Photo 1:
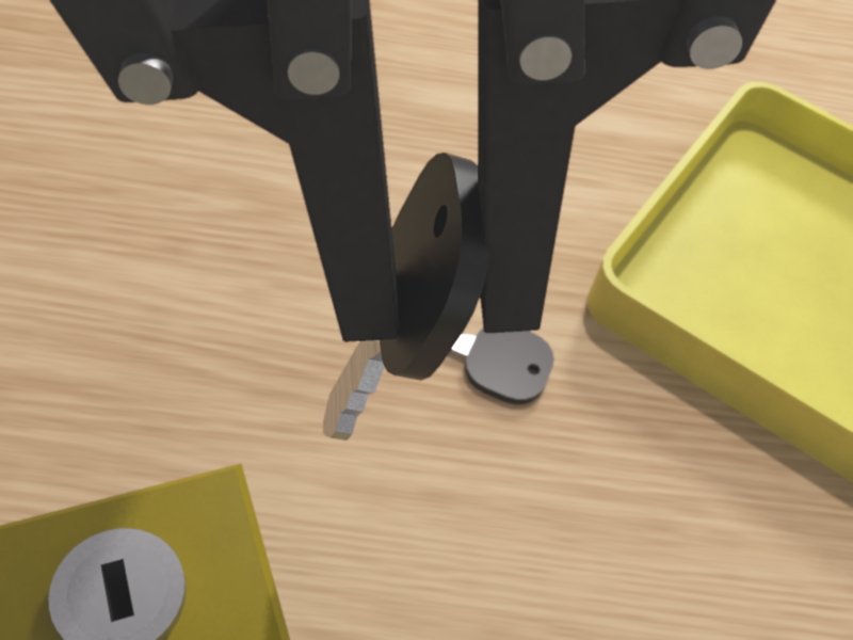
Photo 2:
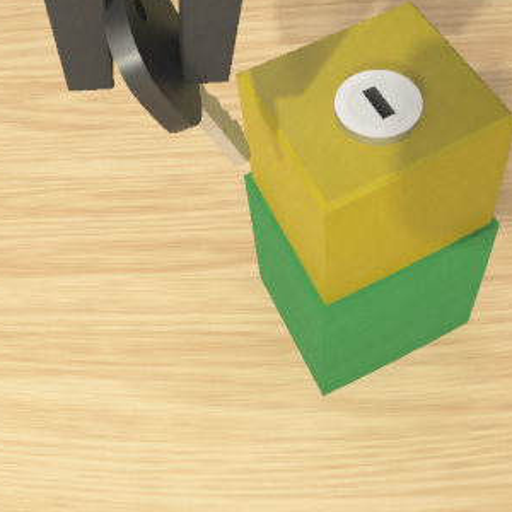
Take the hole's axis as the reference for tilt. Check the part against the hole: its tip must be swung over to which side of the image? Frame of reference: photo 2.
Left
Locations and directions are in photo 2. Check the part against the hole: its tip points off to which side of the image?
Right
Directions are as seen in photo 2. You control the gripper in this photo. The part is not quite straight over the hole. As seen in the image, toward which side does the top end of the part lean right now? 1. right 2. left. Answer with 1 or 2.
2
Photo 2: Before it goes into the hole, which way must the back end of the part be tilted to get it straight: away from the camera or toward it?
The back end must be tilted 8.7° away from the camera.
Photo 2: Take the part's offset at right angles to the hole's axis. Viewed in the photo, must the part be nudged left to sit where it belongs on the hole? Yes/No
No
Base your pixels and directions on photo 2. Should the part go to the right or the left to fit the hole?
It should go to the right.
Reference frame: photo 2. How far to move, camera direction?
23 mm away from the camera.
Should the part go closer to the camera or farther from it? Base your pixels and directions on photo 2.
Farther
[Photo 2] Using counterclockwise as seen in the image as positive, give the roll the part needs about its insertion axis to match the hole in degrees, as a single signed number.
16.7
